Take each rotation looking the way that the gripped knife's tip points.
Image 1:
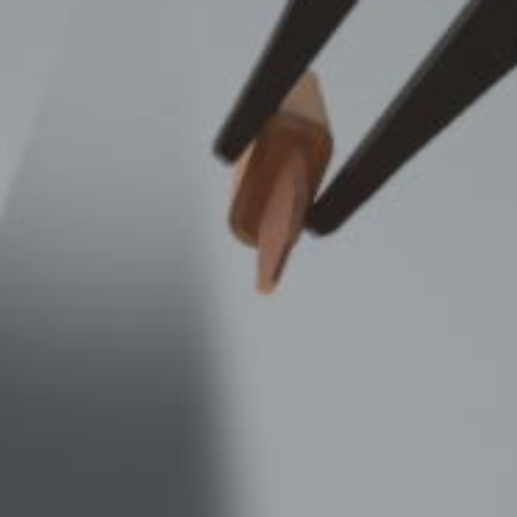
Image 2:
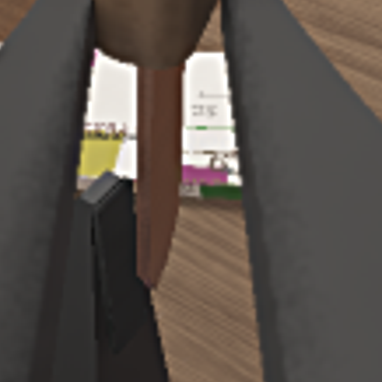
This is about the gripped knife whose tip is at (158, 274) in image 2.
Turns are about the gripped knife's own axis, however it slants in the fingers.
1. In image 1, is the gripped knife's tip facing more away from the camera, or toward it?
Toward

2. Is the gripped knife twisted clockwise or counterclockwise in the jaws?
Clockwise
